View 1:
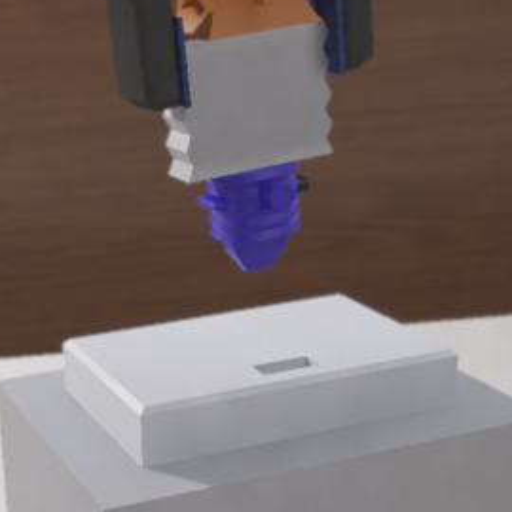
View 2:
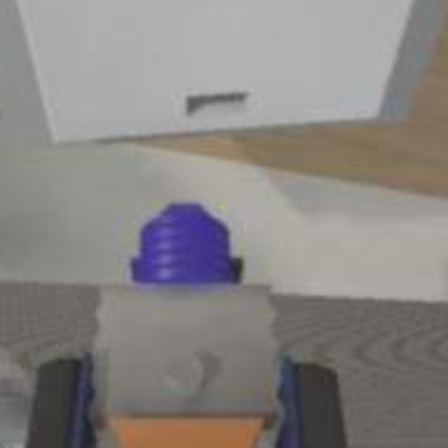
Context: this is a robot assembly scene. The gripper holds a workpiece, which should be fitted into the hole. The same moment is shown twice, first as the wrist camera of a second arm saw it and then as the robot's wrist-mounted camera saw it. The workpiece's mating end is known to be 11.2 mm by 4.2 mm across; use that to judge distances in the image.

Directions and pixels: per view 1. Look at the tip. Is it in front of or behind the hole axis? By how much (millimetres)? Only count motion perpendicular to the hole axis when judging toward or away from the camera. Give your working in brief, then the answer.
View 1: tip at (257, 267), hole at (285, 365)
View 2: tip at (184, 206), hole at (216, 104)
Let g be the gap along the axis, d the offset away from view 1's camera, and s the offset to the right in view 1
s ≈ -5.7 mm
In view 1 it looks 18.8 mm out along the axis: 0.93 g + 0.36 d = 18.8
In view 2 it looks 17.6 mm out along the axis: 0.68 g - 0.58 d + 0.45 s = 17.6
Solving: g = 23.2 mm, d = -7.6 mm
=> In front, 7.6 mm
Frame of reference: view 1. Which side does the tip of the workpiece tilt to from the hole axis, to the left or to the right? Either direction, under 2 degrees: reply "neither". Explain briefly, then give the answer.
Tip at (257, 267)
30 mm back along its center line: (247, 111)
If it were straight, that would be at (258, 109)
The difference has a component of 11.1 px to the left
At about 5.55 px/mm, that's 11.1 / 5.55 = 2.0 mm
Its back end leans asin(2.0 / 30) = 4° that way, so its tip points to the right
=> Right
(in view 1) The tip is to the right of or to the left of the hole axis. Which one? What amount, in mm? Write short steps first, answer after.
Tip at (257, 267), hole at (285, 365)
Gap along the axis ≈ 23.1 mm
Pushed straight in, it lands at (256, 378)
Its miss has a component of 28.6 px to the left
Scale that way ≈ 5.01 px/mm
Offset = 28.6 / 5.01 = 5.7 mm
=> Left, 5.7 mm
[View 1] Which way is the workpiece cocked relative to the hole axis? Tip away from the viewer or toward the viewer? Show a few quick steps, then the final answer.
Tip at (257, 267)
30 mm back along its center line: (247, 111)
If it were straight, that would be at (258, 109)
The difference has a component of 1.0 px toward the viewer
At about 0.86 px/mm, that's 1.0 / 0.86 = 1.2 mm
Its back end leans asin(1.2 / 30) = 2° that way, so its tip points away from the viewer
=> Away
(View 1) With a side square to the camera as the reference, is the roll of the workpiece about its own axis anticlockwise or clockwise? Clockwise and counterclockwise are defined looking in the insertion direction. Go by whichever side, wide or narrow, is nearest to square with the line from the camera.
Anticlockwise
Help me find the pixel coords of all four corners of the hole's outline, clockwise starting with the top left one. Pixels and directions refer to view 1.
(250, 366), (305, 356), (320, 364), (264, 375)
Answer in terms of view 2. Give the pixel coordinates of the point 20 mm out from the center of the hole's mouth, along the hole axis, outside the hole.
(228, 176)
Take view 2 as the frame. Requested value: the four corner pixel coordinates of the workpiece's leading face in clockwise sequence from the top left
(171, 202), (198, 202), (197, 209), (171, 209)
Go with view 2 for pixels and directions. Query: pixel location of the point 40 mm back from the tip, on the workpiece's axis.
(185, 408)
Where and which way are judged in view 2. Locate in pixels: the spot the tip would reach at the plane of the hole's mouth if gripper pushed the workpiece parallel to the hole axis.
(175, 122)
